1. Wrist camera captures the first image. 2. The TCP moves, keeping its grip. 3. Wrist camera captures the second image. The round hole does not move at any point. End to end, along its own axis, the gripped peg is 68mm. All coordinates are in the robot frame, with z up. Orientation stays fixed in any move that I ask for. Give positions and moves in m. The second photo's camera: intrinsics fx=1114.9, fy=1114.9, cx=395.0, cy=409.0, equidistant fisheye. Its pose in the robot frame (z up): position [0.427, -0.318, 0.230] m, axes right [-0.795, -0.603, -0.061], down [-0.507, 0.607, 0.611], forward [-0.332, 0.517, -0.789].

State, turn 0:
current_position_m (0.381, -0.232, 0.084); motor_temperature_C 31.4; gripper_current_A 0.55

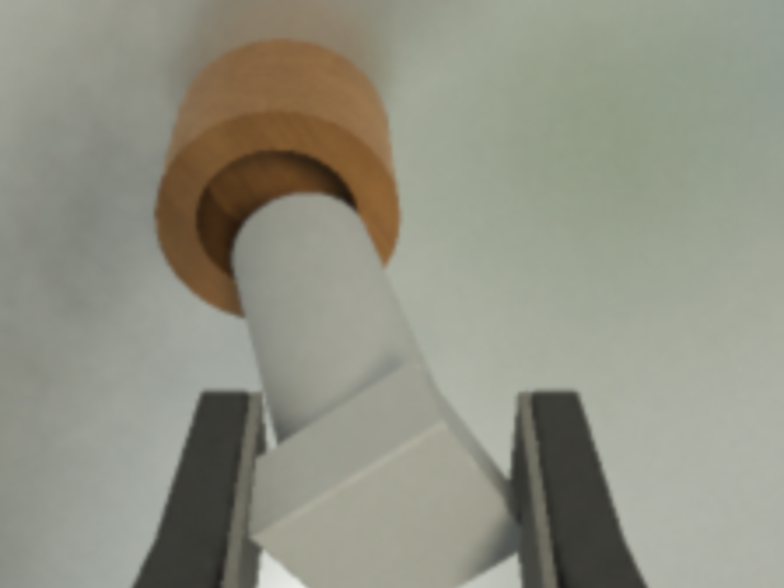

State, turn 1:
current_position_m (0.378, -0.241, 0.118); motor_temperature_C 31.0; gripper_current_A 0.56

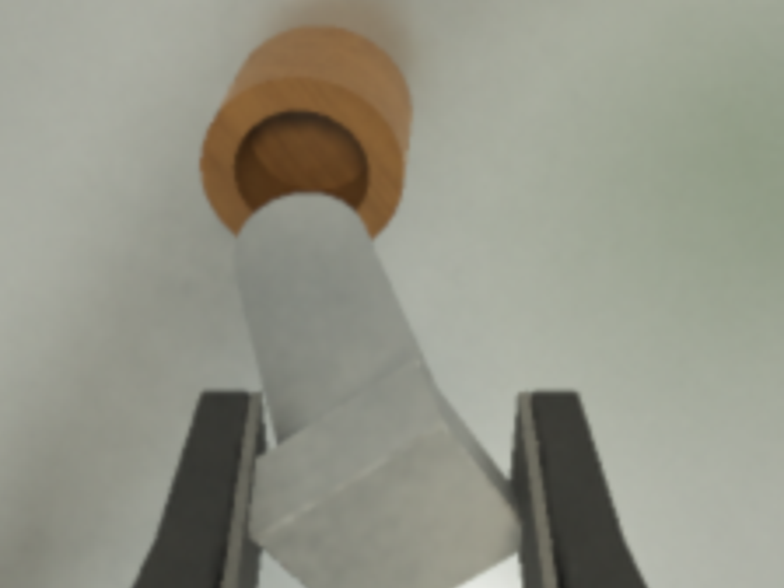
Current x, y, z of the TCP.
(0.378, -0.241, 0.118)

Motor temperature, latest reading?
31.0 C
